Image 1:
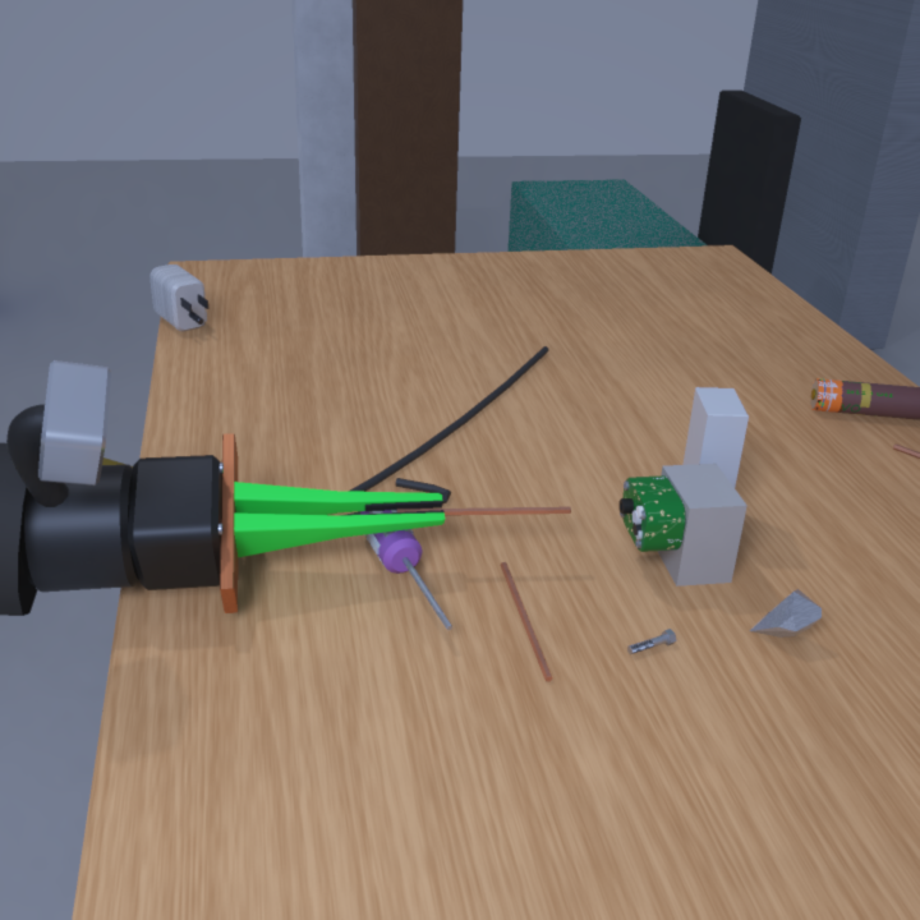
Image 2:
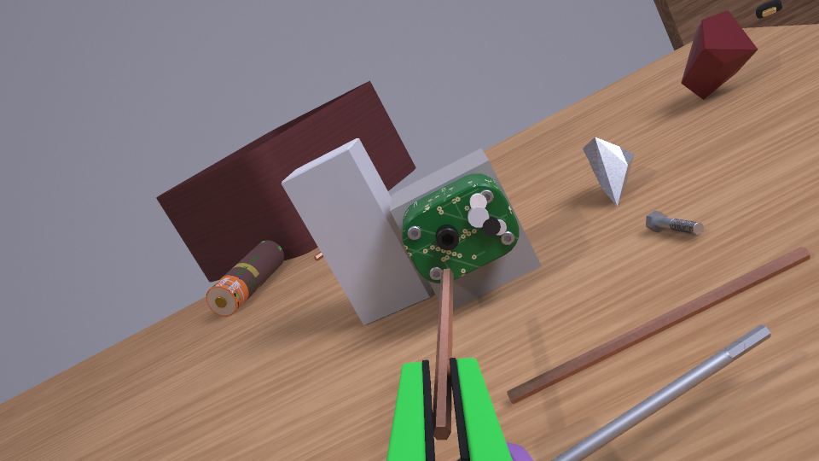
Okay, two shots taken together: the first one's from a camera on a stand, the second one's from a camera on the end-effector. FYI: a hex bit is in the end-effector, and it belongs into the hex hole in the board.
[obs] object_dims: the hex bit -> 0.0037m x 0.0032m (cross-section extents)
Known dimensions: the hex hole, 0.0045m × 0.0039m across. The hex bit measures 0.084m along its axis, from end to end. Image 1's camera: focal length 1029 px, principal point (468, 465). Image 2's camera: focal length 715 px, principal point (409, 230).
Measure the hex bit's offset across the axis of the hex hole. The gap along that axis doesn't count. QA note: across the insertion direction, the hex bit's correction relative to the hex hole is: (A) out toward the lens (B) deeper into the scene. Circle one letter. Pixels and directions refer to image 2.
A
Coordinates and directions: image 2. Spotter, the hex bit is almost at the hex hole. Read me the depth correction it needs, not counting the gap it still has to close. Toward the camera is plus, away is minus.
+3.1 mm
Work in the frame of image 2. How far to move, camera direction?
3.1 mm toward the camera.
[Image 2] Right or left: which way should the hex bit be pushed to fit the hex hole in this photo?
It should be pushed to the right.
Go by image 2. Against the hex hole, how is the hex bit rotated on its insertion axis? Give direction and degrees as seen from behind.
Clockwise 22°
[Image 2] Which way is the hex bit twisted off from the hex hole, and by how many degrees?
Clockwise, 22°
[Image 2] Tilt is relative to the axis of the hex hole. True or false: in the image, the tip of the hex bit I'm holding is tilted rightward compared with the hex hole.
True
